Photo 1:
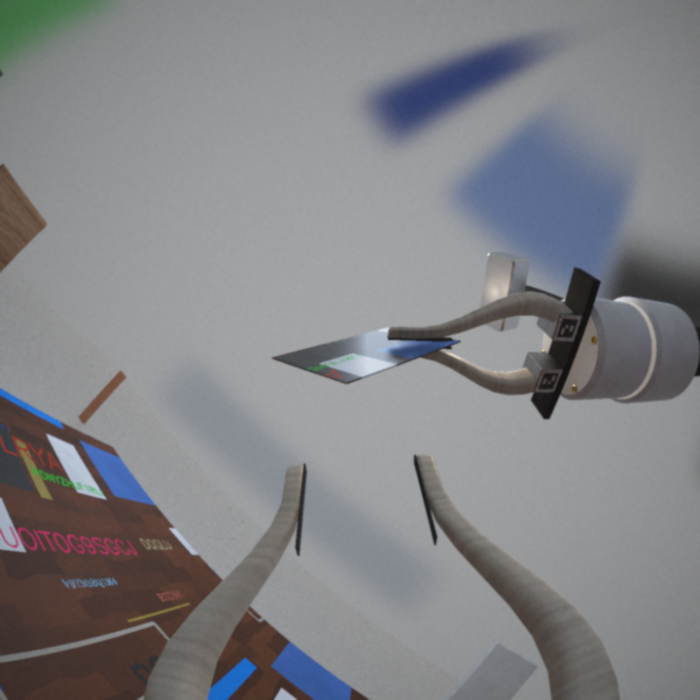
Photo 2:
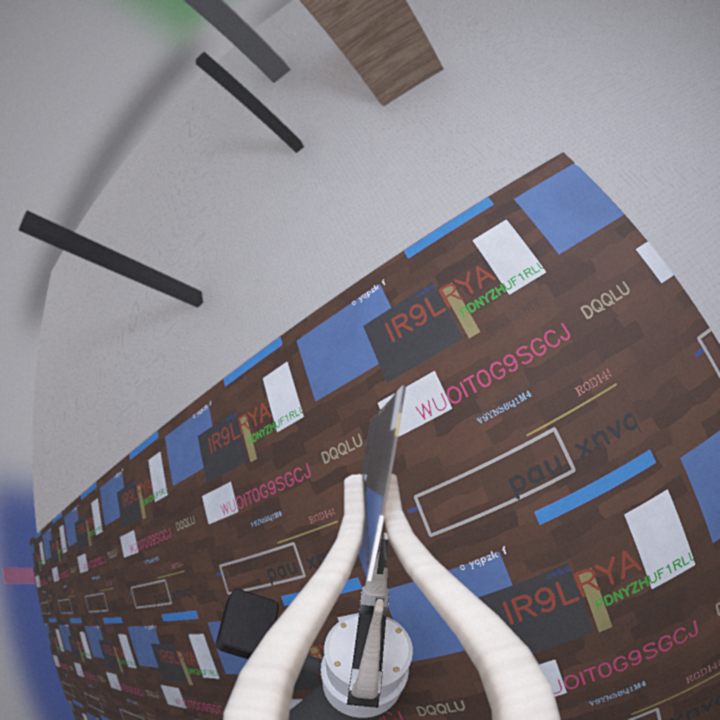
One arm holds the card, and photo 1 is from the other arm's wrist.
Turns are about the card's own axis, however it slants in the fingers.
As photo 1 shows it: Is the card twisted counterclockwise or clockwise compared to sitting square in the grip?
counterclockwise
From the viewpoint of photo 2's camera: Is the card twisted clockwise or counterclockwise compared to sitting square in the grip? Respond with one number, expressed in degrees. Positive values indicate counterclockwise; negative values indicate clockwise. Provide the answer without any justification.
-15
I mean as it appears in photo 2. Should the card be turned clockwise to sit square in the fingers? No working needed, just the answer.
no
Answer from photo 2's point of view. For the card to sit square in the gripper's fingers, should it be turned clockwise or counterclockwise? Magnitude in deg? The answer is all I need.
counterclockwise, 15°
